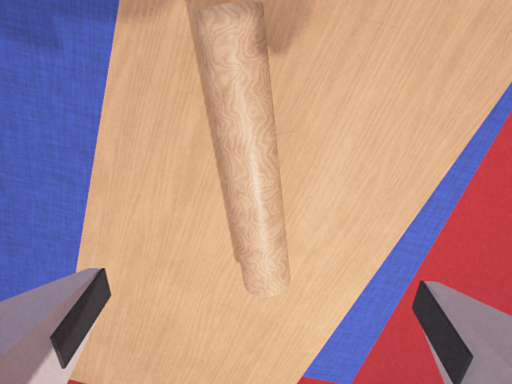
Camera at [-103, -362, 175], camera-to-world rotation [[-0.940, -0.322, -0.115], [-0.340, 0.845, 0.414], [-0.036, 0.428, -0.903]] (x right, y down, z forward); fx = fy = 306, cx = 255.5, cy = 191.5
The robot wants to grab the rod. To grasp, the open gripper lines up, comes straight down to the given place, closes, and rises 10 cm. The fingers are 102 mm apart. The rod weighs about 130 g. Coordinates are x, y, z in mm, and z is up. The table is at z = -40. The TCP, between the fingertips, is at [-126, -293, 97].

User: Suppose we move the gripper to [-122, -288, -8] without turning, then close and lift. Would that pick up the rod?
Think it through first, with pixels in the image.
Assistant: Open fingertips: [176, 173] and [334, 179]
Their height above the table: 32 mm
Way in: clear.
The fingers overlap it by 7 mm from their tips.
They meet a corner or a slope.
That's too steep for friction to hold.
Answer: No
